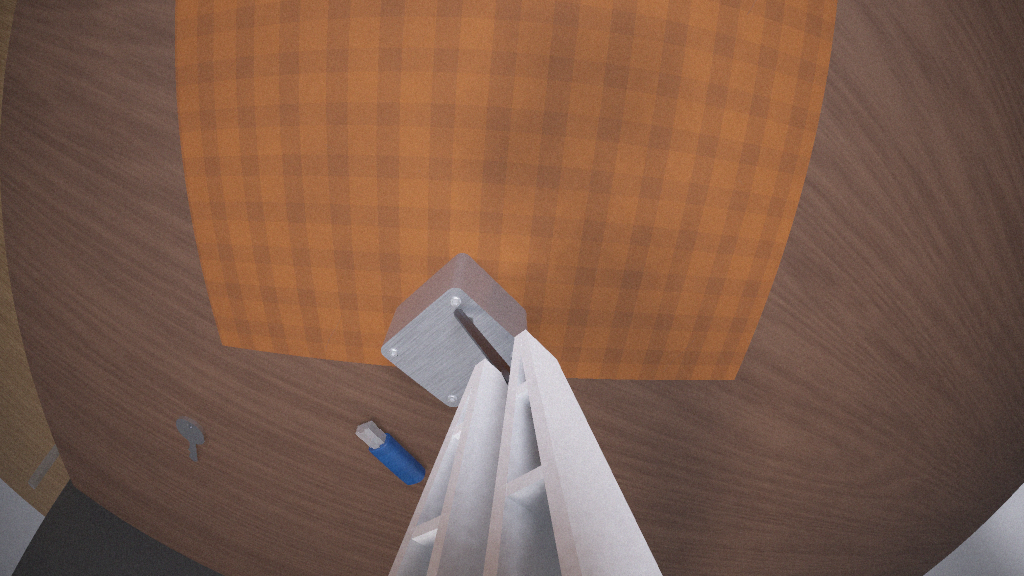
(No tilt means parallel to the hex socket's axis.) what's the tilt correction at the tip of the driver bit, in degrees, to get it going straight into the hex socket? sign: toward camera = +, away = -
+12°

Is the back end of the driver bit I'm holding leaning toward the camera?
Yes.

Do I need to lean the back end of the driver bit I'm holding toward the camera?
No.

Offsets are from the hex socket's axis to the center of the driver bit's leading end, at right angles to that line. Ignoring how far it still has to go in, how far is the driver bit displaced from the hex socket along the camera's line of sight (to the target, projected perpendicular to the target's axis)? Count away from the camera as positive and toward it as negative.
-5.7 mm

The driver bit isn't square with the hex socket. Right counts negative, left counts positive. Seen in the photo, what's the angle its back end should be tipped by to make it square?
22°

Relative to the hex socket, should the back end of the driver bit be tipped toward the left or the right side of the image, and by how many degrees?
Toward the left side, 22 degrees

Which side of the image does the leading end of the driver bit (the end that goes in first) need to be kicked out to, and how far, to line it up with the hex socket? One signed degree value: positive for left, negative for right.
-22°

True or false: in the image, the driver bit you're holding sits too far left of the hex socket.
True

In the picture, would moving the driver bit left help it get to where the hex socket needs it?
No

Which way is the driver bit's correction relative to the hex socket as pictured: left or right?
Right
